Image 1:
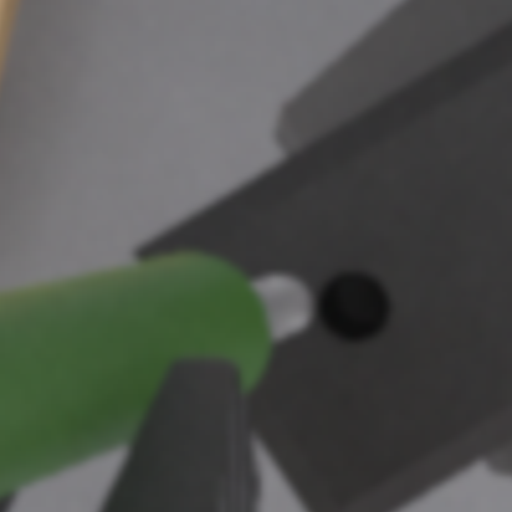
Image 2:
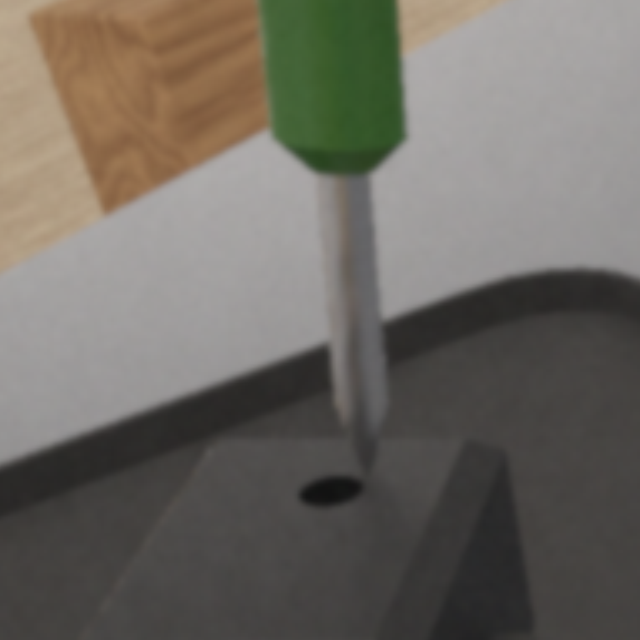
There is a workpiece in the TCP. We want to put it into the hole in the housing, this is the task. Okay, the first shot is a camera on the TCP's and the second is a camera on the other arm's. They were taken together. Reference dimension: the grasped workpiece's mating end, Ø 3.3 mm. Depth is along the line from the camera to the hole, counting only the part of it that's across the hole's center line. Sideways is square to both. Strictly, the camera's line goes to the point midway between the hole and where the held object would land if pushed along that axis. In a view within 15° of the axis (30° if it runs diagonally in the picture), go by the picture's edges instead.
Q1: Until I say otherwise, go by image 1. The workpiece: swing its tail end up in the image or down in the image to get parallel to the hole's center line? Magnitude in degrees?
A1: up, 1 degree
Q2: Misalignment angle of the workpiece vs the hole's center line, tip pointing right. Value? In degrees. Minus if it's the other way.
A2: +9
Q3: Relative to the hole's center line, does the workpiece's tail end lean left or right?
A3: left
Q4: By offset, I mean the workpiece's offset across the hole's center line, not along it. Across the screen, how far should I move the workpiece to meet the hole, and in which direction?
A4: 2.8 mm to the right
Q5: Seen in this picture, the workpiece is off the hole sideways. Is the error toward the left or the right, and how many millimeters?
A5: Toward the left, 2.8 mm
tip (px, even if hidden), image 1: (304, 298)
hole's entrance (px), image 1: (354, 306)
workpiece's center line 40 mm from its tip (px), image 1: (70, 370)
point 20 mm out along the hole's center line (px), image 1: (323, 334)
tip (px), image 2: (367, 472)
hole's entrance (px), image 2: (331, 491)
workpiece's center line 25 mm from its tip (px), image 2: (335, 84)
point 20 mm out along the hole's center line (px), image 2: (263, 198)
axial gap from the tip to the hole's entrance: 0.2 mm
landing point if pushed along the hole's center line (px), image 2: (368, 475)
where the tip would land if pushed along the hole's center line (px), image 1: (304, 298)
